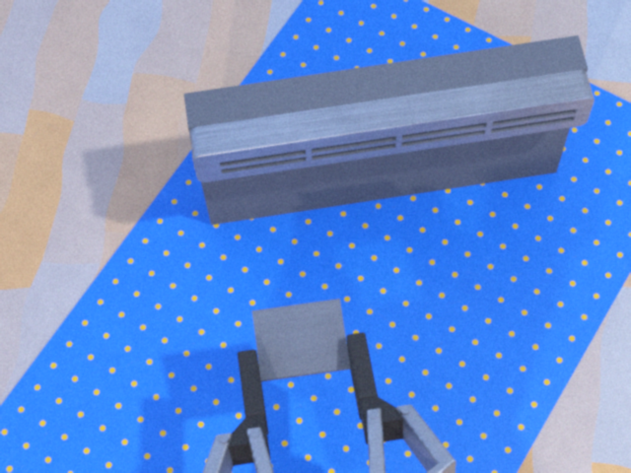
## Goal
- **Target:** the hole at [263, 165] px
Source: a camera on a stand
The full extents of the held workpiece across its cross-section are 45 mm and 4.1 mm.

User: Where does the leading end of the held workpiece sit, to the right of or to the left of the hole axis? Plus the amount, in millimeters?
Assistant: 5 mm right
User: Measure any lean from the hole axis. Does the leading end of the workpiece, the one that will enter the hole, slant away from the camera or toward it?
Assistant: toward
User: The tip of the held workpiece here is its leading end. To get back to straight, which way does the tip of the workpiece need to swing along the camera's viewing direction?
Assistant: Away from the camera
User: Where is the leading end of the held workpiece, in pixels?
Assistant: [296, 305]
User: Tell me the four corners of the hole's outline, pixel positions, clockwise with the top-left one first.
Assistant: [221, 169], [305, 156], [306, 160], [221, 173]
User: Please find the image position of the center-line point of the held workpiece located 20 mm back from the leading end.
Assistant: [301, 343]
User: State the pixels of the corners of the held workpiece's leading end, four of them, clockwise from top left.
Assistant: [251, 310], [340, 298], [339, 300], [252, 312]
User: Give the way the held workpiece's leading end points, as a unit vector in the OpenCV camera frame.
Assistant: [-0.14, -0.96, 0.25]
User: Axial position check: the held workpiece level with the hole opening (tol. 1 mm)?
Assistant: No
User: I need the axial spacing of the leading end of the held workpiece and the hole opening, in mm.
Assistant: 82
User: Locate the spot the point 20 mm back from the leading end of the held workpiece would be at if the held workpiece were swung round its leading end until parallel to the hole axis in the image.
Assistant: [301, 342]
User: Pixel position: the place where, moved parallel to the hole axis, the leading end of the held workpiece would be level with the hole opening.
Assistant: [273, 163]
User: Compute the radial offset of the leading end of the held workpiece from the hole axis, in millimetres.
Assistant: 5
